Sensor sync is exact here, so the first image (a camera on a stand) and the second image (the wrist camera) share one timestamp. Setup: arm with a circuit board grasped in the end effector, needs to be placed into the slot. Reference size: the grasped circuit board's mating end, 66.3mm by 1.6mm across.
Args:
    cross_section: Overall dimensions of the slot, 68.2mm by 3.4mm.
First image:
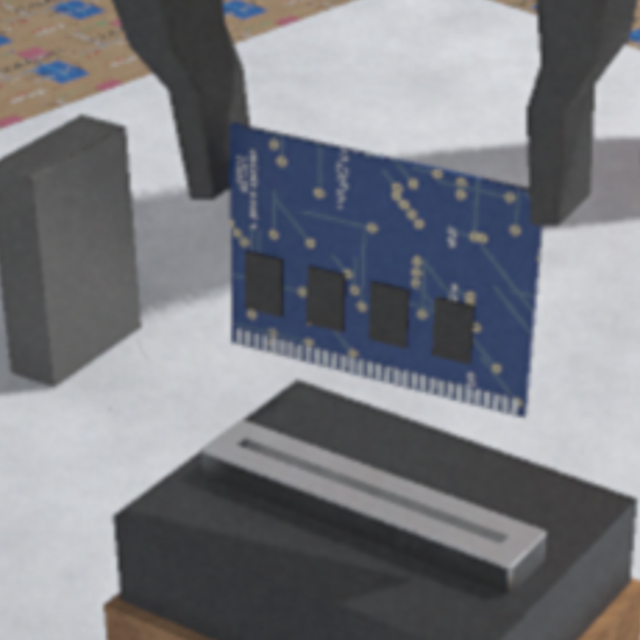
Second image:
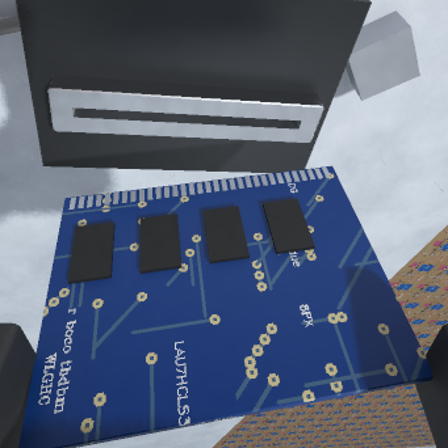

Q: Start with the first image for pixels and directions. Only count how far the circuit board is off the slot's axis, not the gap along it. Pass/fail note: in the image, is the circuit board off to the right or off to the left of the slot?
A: Off to the right

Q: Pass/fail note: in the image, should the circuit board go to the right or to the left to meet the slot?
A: To the left

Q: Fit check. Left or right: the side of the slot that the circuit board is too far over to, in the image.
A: Right

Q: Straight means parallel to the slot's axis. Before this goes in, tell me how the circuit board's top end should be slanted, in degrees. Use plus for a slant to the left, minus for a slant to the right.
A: +1.9°

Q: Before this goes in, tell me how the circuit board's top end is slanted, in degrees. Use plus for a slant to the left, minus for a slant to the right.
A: -1.9°

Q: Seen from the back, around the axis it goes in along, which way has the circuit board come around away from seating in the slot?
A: Counterclockwise
